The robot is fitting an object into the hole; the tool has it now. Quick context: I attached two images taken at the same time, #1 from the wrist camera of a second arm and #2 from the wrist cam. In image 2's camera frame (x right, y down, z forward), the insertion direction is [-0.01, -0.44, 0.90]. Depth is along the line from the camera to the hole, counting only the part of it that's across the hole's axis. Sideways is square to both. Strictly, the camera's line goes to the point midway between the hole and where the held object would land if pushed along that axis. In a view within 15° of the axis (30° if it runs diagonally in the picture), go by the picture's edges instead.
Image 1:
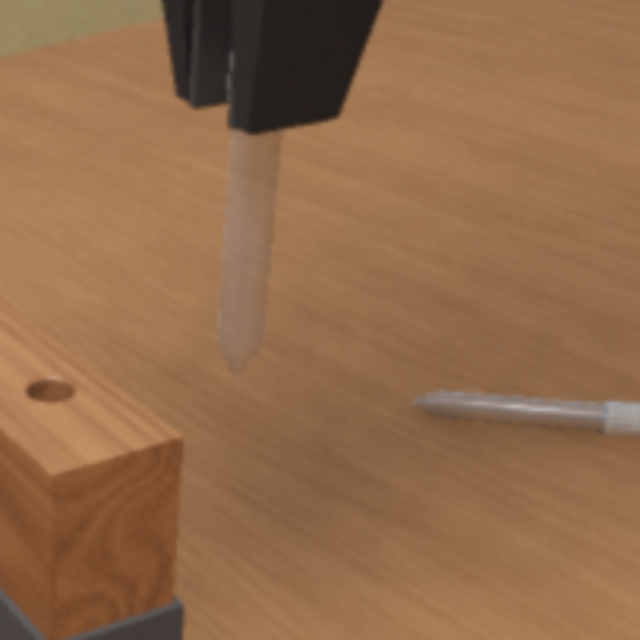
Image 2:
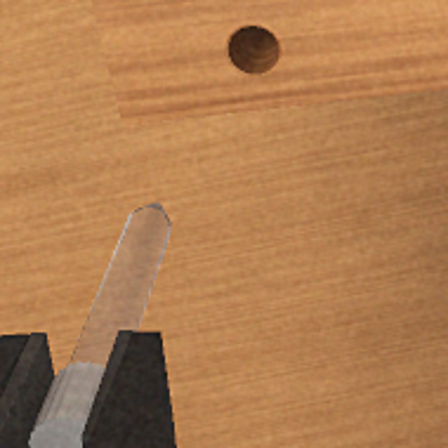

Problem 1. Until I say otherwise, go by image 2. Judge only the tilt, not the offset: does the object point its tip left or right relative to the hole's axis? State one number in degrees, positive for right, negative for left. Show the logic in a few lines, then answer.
Tip at (156, 206)
50 mm back along its center line: (97, 366)
If it were straight, that would be at (97, 366)
The difference has a component of 0.0 px right
At about 6.51 px/mm, that's 0.0 / 6.51 = 0.0 mm
Its rear end leans asin(0.0 / 50) = 0° that way
Answer: 0
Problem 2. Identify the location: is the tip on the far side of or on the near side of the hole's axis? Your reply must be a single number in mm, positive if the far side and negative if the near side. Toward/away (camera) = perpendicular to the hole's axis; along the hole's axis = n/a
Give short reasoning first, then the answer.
Image 2: tip at (156, 206), hole at (253, 51)
Image 1: tip at (236, 374), hole at (50, 389)
Let g be the gap along the axis, d the offset away from image 2's camera, and s the offset to the right in image 2
s ≈ -8.5 mm
In image 2 it looks 35.0 mm out along the axis: 0.38 g + 0.92 d + 0.05 s = 35.0
In image 1 it looks 3.1 mm out along the axis: 0.87 g + 0.03 d + 0.49 s = 3.1
Solving: g = 7.1 mm, d = 35.6 mm
Answer: 35.6
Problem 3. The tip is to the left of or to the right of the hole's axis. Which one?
Left
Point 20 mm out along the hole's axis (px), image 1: (51, 302)
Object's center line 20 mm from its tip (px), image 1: (244, 281)
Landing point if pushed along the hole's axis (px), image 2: (163, 188)
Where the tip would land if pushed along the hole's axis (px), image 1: (234, 405)
